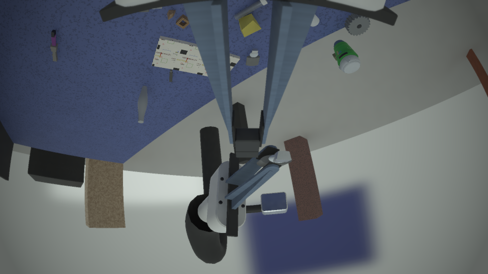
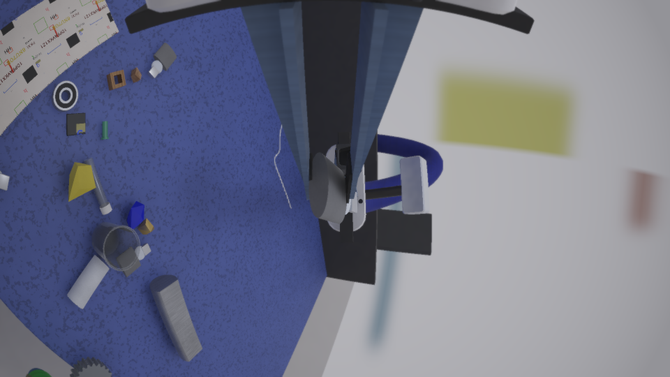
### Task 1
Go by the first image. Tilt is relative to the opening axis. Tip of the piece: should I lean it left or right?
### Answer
Left.

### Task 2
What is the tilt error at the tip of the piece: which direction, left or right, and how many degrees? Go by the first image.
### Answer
Right, 9°

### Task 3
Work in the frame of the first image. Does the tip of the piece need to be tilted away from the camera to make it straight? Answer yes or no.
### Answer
yes

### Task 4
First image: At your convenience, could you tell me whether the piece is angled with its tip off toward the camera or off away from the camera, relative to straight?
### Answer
Toward

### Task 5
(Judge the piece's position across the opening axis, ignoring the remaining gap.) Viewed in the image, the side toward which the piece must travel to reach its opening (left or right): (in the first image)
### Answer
Left
